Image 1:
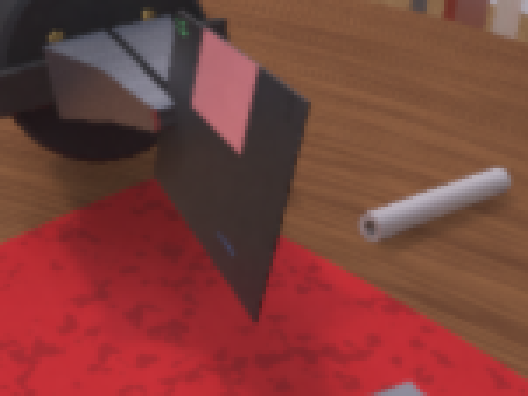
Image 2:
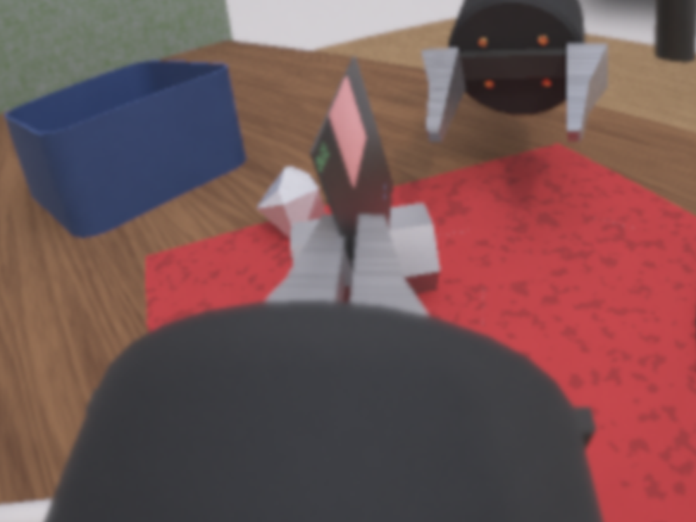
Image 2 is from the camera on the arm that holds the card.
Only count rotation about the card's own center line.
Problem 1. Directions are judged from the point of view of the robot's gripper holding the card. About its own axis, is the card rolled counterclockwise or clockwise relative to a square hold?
counterclockwise

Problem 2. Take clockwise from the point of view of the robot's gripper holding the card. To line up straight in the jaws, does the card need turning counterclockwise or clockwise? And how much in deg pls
clockwise, 17°

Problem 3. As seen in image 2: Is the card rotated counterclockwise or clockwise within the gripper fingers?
counterclockwise

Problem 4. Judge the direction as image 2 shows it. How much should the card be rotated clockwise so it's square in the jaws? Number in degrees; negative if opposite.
17
